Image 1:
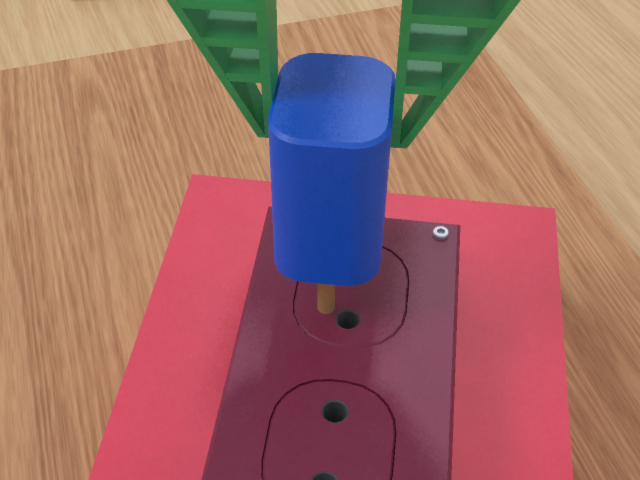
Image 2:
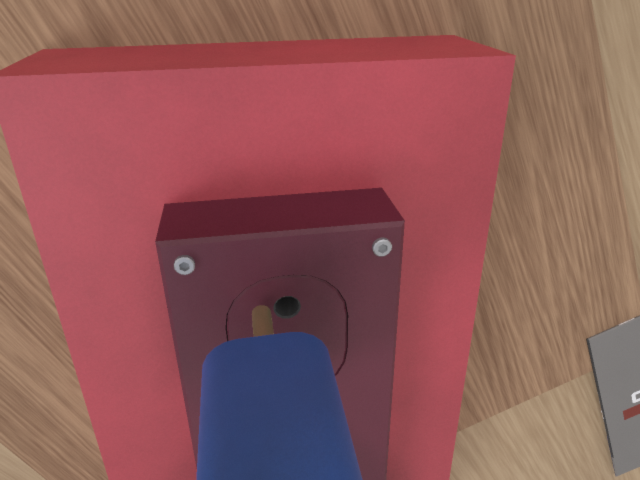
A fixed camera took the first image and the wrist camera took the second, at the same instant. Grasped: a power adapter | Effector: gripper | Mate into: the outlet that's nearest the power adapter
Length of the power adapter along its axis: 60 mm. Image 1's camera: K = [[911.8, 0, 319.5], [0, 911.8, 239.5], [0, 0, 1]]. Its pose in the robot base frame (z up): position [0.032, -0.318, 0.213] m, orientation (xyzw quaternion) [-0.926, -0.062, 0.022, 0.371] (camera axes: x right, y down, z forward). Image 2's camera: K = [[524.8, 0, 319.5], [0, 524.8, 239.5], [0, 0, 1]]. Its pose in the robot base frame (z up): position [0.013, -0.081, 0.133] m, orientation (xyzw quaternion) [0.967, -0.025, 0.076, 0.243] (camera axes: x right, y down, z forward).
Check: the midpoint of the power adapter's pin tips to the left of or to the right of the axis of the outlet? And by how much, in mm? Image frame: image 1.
5.9 mm left
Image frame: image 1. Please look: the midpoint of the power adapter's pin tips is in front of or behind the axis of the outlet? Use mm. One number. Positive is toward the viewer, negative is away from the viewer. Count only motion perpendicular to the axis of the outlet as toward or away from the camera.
-1.5
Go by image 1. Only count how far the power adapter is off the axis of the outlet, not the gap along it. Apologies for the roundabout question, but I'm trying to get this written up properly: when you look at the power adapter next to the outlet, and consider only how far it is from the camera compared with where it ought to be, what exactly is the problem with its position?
It's too far from the camera
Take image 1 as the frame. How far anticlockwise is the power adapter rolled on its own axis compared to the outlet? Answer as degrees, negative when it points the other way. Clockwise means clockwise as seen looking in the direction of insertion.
+1
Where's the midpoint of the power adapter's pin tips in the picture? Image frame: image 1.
(329, 280)
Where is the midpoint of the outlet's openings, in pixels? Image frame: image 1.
(351, 291)
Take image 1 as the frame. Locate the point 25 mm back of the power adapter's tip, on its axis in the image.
(331, 212)
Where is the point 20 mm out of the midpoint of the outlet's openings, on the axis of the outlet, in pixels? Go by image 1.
(354, 238)
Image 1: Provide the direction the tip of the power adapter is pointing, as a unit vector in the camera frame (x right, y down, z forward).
[-0.01, 0.69, 0.72]
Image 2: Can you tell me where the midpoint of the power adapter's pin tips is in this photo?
(264, 344)
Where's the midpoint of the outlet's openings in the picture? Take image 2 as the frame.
(288, 339)
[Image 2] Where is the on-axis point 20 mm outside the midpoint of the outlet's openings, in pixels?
(298, 399)
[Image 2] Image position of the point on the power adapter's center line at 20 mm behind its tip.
(271, 406)
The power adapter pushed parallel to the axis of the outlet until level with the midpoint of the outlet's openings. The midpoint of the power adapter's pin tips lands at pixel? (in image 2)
(264, 338)
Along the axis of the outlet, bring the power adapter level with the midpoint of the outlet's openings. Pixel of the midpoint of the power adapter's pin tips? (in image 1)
(329, 285)
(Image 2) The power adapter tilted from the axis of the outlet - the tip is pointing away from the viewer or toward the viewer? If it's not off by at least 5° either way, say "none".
none
